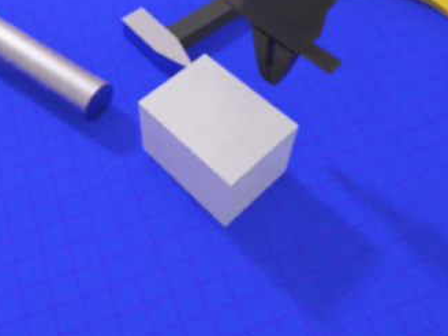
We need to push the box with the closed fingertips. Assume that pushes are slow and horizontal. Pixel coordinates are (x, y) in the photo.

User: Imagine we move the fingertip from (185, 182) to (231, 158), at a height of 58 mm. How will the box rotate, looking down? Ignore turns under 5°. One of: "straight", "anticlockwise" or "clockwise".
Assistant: anticlockwise
